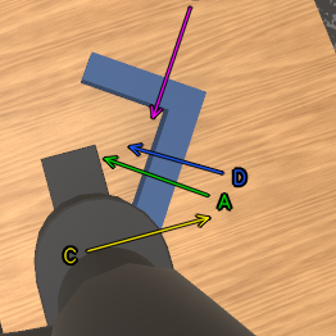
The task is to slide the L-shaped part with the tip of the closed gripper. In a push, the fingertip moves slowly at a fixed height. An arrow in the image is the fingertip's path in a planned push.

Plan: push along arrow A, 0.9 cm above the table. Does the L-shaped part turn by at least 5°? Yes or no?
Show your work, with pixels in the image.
The push goes from (208, 195) to (105, 158).
In the image, it goes mostly left.
The center of mass is at (151, 130).
The push's line passes below the center of mass.
Pushing left, below the center of mass, turns it clockwise.
Answer: Yes
